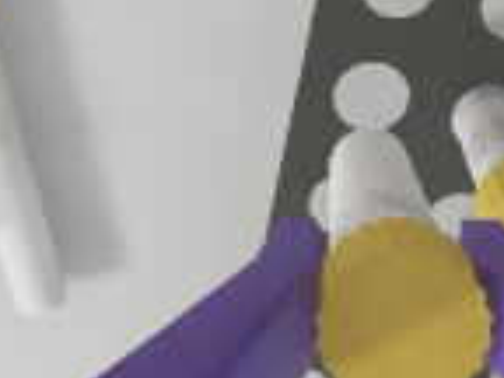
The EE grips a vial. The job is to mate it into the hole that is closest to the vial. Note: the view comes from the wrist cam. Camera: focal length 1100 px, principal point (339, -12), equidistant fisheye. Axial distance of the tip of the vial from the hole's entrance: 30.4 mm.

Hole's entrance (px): (371, 98)
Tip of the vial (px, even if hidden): (369, 164)
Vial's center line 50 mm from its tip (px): (381, 223)
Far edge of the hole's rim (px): (376, 133)
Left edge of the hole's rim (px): (334, 104)
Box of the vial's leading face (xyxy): [334, 130, 403, 198]
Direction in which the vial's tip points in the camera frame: [-0.01, -0.02, 1.00]
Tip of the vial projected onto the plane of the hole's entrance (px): (361, 109)
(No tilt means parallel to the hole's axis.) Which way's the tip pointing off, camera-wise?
Away from the camera.
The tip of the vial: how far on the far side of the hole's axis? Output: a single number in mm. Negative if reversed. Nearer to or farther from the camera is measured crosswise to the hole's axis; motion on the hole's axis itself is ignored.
2
